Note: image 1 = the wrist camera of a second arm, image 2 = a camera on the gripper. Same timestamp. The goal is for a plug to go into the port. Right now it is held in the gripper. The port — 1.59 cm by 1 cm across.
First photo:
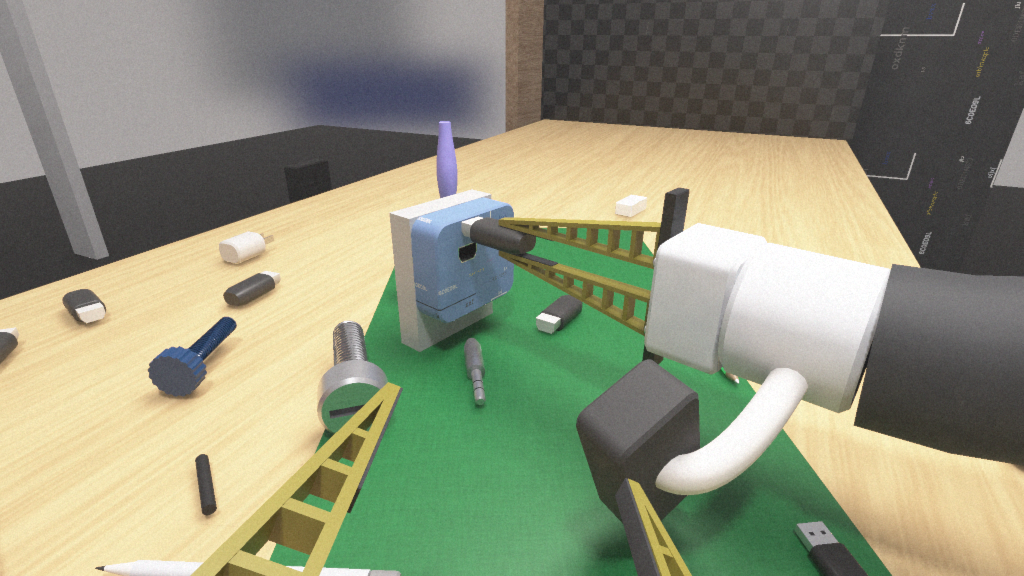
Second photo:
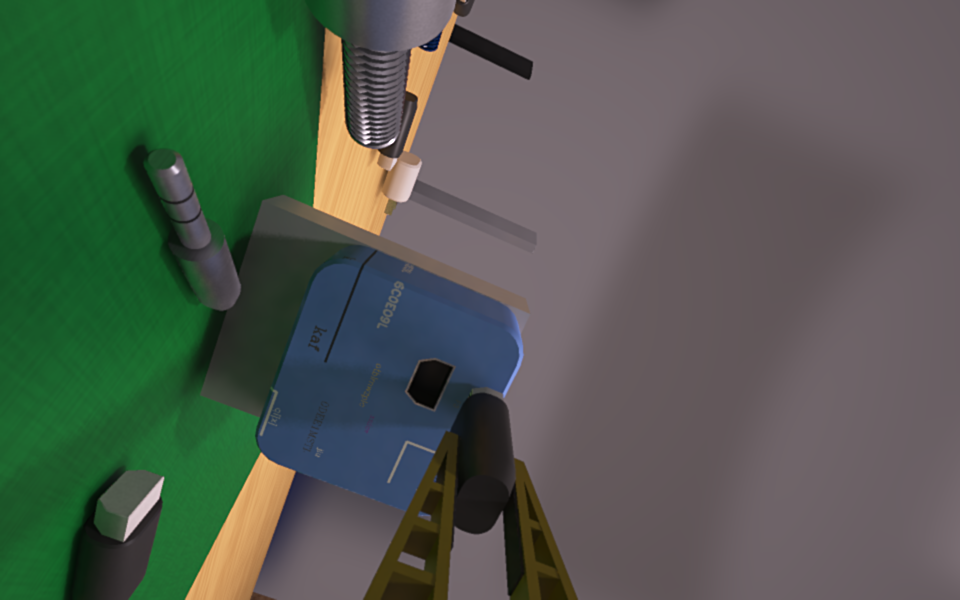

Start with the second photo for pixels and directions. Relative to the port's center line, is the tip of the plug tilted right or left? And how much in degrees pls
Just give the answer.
0 deg
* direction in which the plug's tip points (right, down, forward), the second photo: [0.00, -0.29, 0.96]
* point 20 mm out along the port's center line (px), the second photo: (422, 414)
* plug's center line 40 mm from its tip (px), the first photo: (519, 240)
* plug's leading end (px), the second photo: (479, 408)
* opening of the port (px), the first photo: (467, 252)
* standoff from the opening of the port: 1.4 mm
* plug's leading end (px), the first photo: (469, 226)
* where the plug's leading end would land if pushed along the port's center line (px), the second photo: (479, 405)
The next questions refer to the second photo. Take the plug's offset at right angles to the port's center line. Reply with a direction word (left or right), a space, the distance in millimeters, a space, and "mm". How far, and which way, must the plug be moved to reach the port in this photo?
left 16.4 mm
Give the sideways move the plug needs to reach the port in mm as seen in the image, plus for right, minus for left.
-16.4 mm
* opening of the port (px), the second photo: (428, 382)
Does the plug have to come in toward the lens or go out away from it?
in
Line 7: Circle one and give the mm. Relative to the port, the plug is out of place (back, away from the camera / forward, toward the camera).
Back, away from the camera, 6.4 mm
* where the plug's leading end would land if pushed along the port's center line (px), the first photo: (468, 226)
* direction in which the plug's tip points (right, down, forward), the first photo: [-0.77, -0.28, 0.58]
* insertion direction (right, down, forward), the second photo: [0.00, -0.29, 0.96]
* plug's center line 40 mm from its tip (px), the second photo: (479, 488)
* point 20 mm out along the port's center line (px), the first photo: (491, 260)
